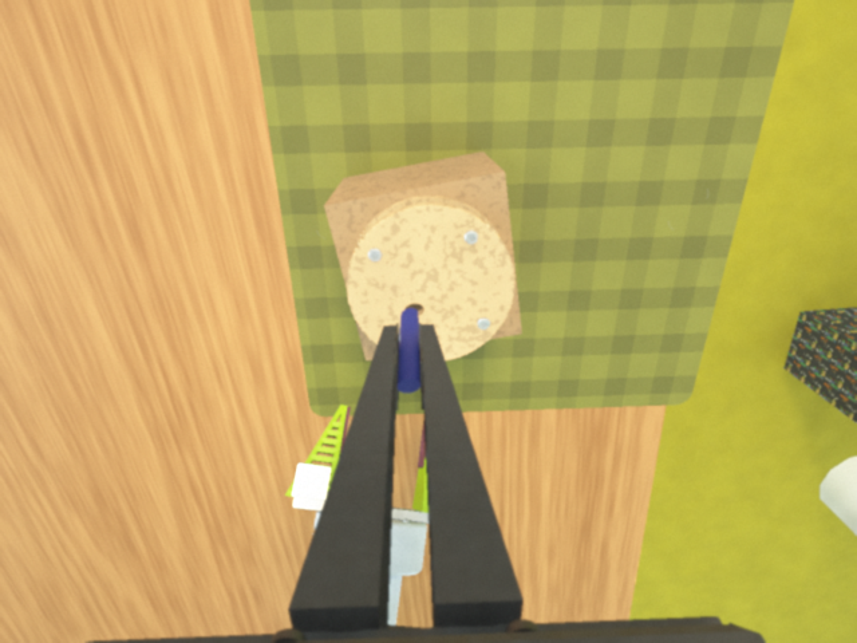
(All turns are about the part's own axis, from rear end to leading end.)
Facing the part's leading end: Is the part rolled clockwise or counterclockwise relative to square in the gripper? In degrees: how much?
Clockwise, 10°
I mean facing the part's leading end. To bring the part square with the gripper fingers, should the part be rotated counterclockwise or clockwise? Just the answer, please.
Counterclockwise
